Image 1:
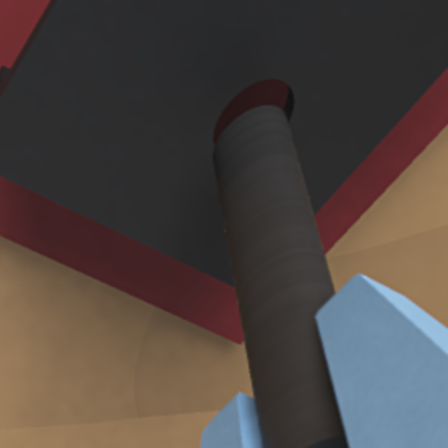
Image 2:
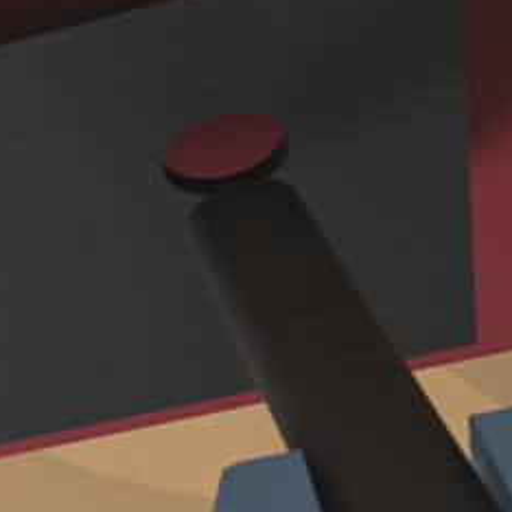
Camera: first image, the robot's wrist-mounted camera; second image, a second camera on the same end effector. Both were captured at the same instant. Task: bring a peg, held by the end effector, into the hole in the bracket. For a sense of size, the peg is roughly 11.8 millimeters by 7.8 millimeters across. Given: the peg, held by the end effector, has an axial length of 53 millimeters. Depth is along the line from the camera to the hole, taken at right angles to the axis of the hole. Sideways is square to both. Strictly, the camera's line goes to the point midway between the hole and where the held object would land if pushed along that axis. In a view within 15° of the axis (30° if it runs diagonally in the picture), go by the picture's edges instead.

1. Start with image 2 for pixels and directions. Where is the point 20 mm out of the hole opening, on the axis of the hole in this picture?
(256,259)
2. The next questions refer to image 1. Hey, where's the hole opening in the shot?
(253,121)
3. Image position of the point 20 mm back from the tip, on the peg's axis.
(271,240)
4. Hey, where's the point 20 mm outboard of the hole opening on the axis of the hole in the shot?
(286,197)
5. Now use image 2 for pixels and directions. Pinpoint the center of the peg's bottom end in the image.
(241,215)
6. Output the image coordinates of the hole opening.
(225,154)
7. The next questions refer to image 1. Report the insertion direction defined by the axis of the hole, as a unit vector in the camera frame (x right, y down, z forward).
[0.00, -0.64, 0.77]
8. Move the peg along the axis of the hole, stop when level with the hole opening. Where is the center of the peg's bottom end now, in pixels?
(237,113)
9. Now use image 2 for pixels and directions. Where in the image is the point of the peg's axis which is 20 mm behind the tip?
(302,325)
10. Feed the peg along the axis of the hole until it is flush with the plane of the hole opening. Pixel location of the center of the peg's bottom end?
(230,176)
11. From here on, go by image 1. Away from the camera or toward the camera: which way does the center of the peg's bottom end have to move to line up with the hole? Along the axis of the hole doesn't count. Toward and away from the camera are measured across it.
Away
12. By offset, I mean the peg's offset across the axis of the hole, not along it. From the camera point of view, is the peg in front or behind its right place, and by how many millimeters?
In front, 2.2 mm
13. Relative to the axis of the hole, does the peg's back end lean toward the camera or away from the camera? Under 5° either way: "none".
none
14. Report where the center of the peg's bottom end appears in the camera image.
(249,141)
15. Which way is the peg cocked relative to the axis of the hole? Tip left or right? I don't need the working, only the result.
Right
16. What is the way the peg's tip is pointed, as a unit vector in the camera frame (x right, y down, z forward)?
[0.05, -0.72, 0.69]
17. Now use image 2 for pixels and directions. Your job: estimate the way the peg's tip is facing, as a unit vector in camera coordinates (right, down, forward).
[-0.12, -0.61, 0.79]
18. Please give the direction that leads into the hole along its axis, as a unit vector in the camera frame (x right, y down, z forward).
[0.00, -0.64, 0.77]
